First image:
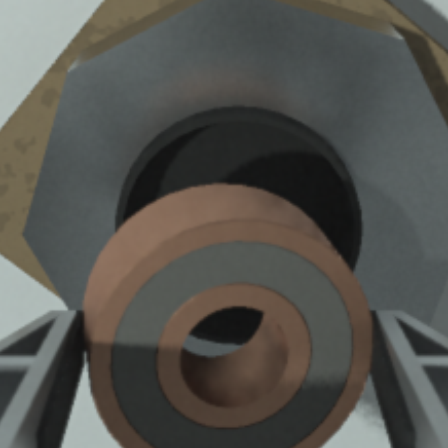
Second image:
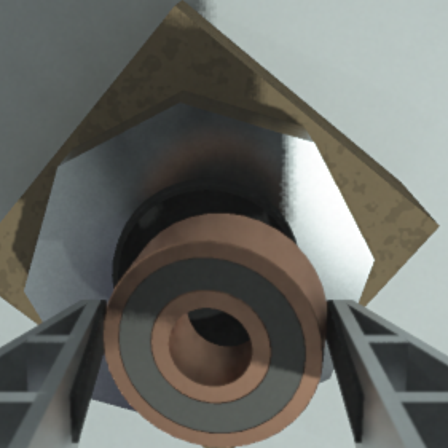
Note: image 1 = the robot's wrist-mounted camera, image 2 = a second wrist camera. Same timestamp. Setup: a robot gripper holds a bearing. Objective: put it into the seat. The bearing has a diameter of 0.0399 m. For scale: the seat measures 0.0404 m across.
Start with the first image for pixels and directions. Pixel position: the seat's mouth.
(238, 232)
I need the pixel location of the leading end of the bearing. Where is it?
(215, 310)
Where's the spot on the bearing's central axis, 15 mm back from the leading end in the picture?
(234, 356)
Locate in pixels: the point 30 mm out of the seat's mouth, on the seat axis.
(241, 308)
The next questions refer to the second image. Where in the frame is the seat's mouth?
(207, 275)
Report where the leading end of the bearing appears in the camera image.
(224, 310)
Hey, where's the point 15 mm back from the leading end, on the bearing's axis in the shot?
(210, 346)
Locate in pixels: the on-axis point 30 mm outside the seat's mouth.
(205, 334)
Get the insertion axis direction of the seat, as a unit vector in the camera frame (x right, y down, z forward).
[0.00, -0.21, 0.98]
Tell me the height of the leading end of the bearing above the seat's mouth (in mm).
25 mm
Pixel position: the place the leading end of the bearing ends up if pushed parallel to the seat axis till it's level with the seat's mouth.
(223, 265)
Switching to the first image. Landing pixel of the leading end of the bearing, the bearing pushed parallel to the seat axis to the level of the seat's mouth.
(217, 246)
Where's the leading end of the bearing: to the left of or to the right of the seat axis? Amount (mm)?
Left, 4 mm
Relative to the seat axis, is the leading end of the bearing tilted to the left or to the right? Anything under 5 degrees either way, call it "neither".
Left
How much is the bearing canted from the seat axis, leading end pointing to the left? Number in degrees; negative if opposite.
10
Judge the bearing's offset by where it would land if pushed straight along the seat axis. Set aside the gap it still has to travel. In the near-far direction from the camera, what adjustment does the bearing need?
Move it nearer the camera.
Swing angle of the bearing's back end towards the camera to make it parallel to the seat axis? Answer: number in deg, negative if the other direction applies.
-1
